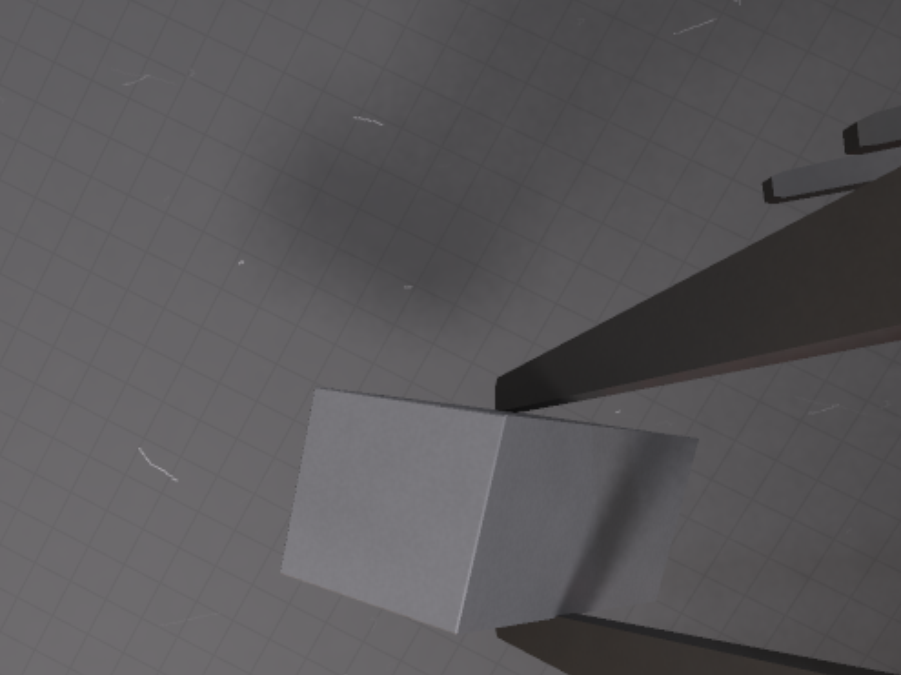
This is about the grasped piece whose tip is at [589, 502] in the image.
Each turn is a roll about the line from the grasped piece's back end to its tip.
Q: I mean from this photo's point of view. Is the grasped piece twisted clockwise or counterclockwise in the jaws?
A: clockwise
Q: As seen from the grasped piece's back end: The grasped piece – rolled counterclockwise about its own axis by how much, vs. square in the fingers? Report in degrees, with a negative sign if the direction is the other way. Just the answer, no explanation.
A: -12.9
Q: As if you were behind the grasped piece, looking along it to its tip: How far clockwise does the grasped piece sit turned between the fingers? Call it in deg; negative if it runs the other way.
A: 12.9
